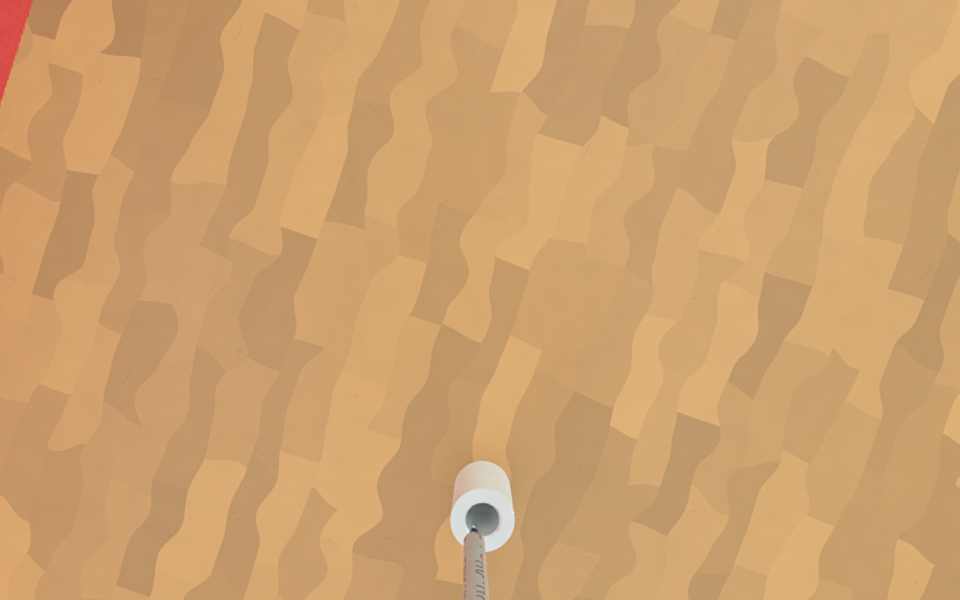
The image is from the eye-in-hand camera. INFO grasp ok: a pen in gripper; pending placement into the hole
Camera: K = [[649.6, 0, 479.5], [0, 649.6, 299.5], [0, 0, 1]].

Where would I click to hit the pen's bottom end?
(473, 526)
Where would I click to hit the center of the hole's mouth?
(482, 520)
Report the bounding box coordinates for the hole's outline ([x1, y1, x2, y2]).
[465, 503, 499, 537]
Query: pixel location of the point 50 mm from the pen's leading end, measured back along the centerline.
(475, 583)
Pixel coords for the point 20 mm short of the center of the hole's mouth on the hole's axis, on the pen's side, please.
(482, 541)
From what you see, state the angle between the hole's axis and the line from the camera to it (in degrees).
21°
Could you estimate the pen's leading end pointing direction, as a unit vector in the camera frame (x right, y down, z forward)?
[-0.02, 0.00, 1.00]
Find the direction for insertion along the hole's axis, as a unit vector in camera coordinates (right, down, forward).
[0.00, -0.04, 1.00]
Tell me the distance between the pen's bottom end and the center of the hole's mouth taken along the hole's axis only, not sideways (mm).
1 mm
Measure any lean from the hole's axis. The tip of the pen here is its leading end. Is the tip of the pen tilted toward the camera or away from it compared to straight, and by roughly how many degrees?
Away from the camera, 2°
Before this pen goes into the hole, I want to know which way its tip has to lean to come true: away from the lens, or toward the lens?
Toward the lens
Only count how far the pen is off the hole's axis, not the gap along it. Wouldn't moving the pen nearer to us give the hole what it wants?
Yes
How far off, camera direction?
2 mm too far from the camera.
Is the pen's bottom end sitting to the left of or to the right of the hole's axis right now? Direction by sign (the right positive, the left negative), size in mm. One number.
-3
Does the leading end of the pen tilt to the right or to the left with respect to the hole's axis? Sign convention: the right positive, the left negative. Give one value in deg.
-1
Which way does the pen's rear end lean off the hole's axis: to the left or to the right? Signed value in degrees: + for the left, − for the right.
-1
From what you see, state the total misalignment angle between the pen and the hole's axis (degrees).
2°
